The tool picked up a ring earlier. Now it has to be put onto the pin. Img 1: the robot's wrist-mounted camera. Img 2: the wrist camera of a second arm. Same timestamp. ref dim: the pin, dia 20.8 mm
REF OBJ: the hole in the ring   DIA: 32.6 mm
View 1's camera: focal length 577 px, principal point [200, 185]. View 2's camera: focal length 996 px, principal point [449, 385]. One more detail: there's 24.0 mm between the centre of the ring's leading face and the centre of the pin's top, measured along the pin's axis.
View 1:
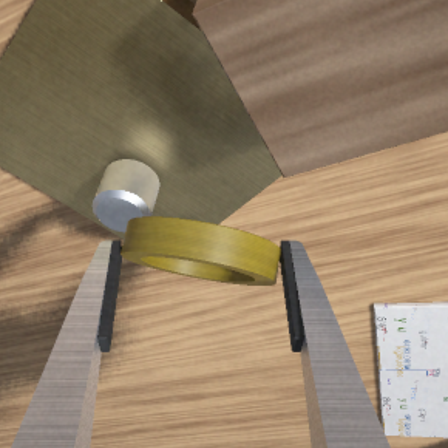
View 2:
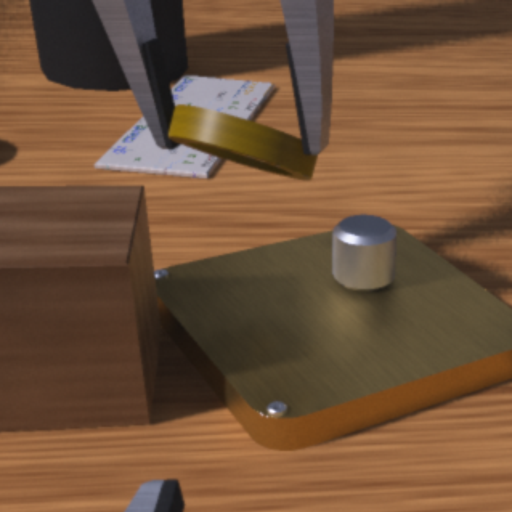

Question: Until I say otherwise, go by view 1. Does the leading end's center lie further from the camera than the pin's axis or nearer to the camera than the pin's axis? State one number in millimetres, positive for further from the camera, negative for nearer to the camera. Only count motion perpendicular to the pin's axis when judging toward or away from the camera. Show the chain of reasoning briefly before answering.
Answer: View 1: leading end at [203, 237], pin at [120, 215]
View 2: leading end at [240, 159], pin at [365, 225]
Let g be the gap along the axis, d the offset away from view 1's camera, and s the offset to the right in view 1
s ≈ 27.0 mm
In view 1 it looks -1.7 mm out along the axis: 0.75 g + 0.66 d - 0.06 s = -1.7
In view 2 it looks -38.0 mm across the axis (right is positive): 0.58 d - 0.81 s = -38.0
Solving: g = 24.4 mm, d = -27.8 mm
So: -27.8
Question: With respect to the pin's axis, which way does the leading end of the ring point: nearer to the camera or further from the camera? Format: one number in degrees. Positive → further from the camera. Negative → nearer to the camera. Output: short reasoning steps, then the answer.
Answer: If it were straight, the ring would be seen about 49° from end-on
It's seen about 80° from end-on
Its tail end leans 80 - 49 = 31° further from the camera, so its leading end points nearer to the camera
So: -31
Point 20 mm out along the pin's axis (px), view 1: [104, 260]
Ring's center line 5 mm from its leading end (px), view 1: [200, 254]
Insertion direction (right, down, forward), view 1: [0.14, -0.68, 0.72]
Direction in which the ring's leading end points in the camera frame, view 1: [0.18, -0.95, 0.26]
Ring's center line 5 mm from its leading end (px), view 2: [244, 143]
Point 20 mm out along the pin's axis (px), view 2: [366, 167]
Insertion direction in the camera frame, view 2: [-0.06, 0.83, 0.56]
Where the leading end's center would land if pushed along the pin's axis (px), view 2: [245, 231]
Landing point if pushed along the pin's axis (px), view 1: [214, 180]
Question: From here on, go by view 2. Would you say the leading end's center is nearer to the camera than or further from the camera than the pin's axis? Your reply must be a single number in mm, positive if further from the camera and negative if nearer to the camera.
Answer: -4.4
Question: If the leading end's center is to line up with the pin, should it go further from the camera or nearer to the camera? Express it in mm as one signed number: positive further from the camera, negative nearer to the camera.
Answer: 4.4
